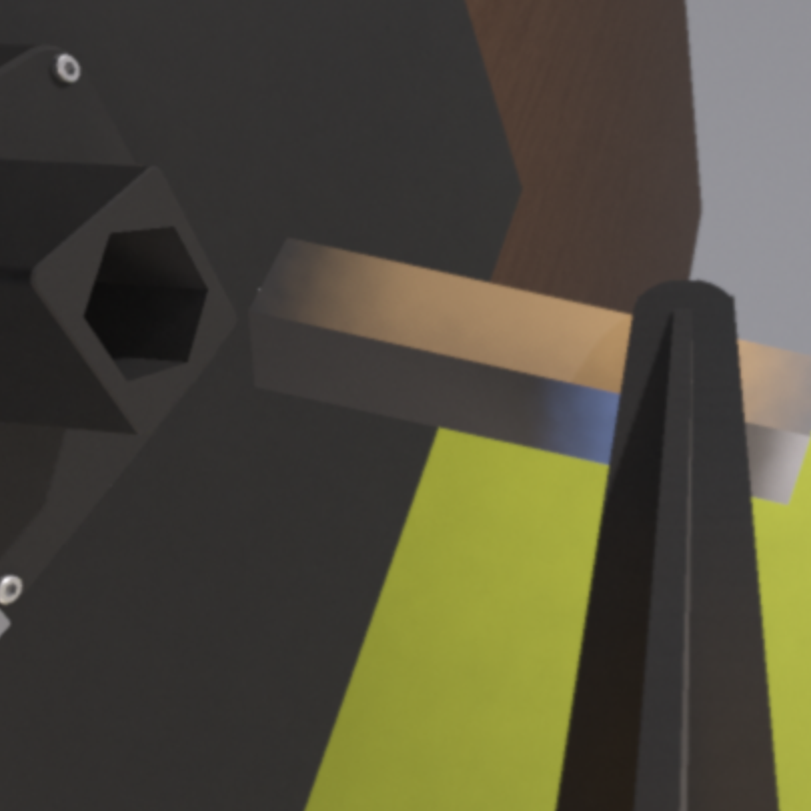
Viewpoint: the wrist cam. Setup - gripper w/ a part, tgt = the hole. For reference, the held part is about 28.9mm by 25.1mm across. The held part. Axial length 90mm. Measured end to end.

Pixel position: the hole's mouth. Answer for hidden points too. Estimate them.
[151, 301]
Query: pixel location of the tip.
[291, 313]
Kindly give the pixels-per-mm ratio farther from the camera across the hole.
4.2
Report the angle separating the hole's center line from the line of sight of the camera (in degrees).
51
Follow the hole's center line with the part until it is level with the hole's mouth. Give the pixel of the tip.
[134, 302]
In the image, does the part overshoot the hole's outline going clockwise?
Yes.
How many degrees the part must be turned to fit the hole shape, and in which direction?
13° counterclockwise
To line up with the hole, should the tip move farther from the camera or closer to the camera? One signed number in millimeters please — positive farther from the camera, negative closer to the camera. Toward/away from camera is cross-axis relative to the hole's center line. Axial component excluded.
+4
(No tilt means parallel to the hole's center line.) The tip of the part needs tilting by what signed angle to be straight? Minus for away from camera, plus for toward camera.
-7°
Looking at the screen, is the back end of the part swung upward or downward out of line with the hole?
downward
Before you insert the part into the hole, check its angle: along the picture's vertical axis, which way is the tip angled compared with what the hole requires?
Up
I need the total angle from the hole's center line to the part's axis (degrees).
11
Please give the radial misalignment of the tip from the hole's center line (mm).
4
